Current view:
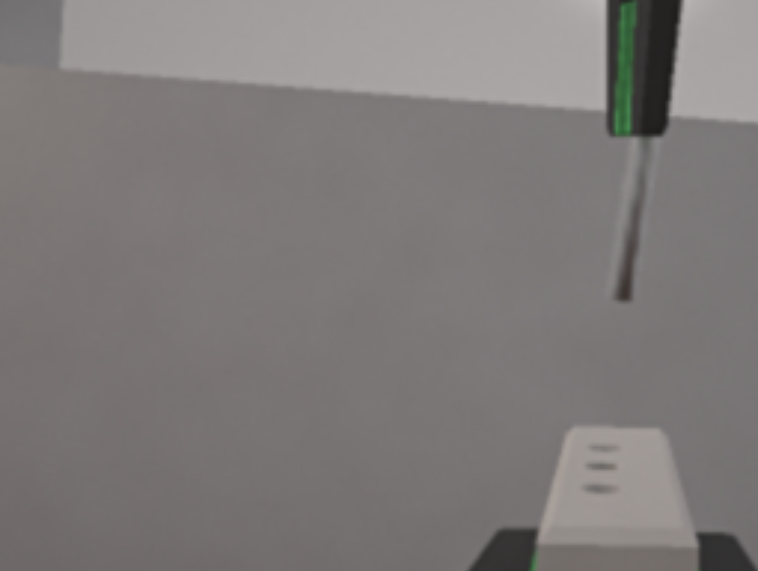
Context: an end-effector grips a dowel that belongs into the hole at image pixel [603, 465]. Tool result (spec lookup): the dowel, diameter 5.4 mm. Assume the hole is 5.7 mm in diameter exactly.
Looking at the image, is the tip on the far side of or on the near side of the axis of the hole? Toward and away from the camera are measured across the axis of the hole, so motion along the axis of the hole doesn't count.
Far side
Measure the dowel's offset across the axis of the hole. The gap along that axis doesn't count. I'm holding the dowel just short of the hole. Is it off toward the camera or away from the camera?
It's off away from the camera.
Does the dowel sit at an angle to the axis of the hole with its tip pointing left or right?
Left
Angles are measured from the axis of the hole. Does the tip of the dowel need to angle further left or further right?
Further right
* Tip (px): [619, 299]
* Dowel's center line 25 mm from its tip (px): [642, 153]
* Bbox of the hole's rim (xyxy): [586, 461, 620, 469]
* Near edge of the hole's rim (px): [603, 469]
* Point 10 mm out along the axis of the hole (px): [604, 406]
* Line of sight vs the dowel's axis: 84°
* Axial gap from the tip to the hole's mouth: 27.0 mm
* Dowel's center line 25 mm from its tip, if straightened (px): [622, 152]
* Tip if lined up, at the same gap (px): [606, 302]
